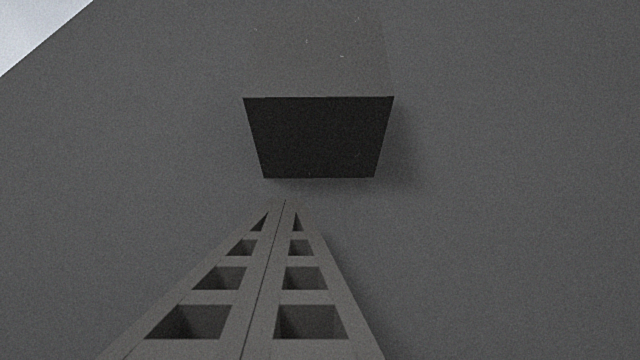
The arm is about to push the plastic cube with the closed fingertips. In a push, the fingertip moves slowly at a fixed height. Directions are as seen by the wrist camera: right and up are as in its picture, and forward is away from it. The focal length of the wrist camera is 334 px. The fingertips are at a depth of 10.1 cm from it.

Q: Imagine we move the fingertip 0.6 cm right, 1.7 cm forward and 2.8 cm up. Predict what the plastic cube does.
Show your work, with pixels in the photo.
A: The push goes from (287, 224) to (310, 139).
In the photo, it goes mostly up.
The center of mass is at (318, 98). Projected to the push's height, it's at (318, 112).
The push's line passes through the center of mass.
Pushing up, through the center of mass, slides it with almost no turn.
Answer: It slides along with almost no turn.

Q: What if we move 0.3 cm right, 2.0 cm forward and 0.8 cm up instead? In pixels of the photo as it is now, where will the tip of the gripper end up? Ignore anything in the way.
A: (301, 194)

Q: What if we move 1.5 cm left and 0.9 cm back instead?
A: (227, 229)

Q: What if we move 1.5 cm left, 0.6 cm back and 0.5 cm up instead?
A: (232, 211)
